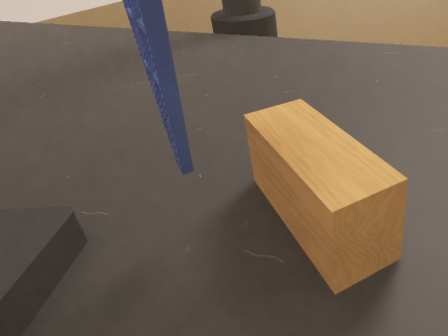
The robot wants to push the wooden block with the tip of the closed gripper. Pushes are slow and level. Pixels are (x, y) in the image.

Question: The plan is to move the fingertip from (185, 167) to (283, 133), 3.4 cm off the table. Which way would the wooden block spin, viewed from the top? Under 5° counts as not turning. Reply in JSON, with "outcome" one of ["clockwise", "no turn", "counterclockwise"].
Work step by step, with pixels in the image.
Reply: In the image, it goes mostly right.
The center of mass is at (315, 180). Projected to the push's height, it's at (313, 157).
The push's line passes above the center of mass.
Pushing right, above the center of mass, turns it clockwise.
Answer: {"outcome": "clockwise"}
